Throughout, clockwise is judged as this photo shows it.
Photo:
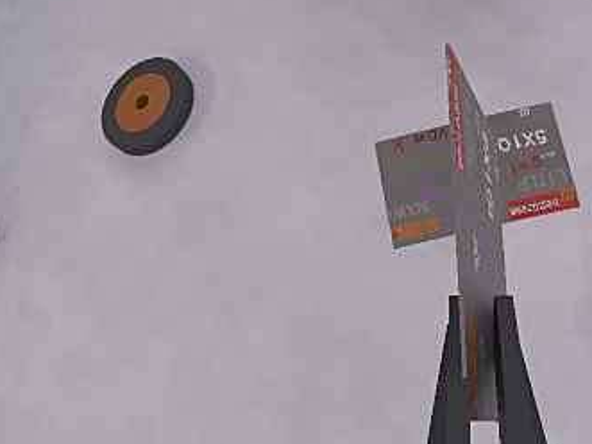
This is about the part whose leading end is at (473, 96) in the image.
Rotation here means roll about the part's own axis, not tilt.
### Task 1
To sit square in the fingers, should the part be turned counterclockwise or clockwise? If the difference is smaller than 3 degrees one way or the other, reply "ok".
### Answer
Clockwise
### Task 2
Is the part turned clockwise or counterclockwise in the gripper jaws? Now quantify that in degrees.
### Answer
15 degrees counterclockwise
